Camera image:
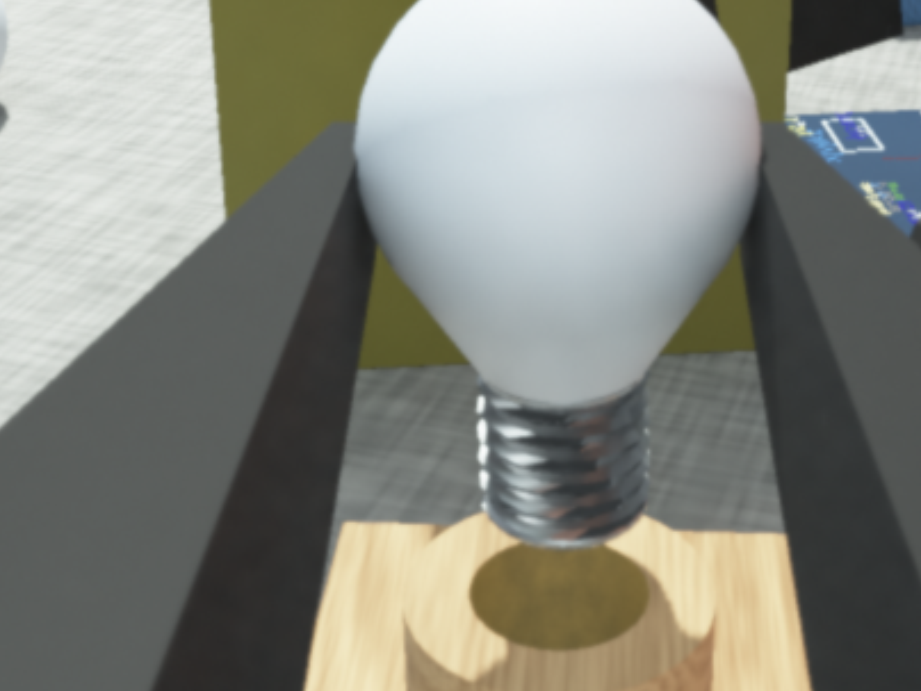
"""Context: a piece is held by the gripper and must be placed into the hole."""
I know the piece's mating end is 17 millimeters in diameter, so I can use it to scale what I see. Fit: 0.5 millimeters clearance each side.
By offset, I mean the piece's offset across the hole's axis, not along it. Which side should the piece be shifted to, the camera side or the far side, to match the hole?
The camera side, 4.6 mm.

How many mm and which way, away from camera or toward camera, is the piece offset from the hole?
4.6 mm away from the camera.

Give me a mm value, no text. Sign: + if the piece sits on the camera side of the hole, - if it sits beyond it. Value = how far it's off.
-4.6

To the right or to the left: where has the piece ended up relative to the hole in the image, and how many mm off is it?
To the right, 0.7 mm

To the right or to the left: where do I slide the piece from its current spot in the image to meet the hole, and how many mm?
To the left, 0.7 mm
